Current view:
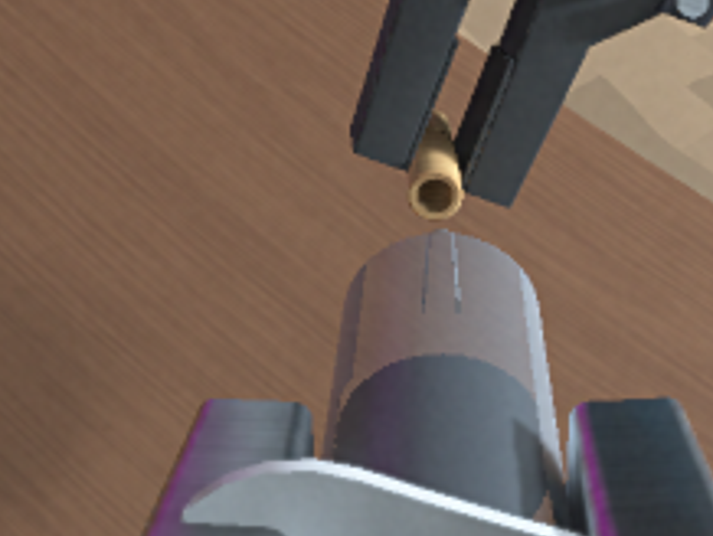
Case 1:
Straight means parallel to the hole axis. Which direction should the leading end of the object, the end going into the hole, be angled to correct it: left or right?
left
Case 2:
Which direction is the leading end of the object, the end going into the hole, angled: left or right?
right
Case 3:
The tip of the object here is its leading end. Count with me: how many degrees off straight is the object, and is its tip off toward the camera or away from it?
3 degrees, toward the camera.
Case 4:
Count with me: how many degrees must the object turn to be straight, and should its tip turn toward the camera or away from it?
3 degrees, away from the camera.
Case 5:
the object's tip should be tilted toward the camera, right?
no
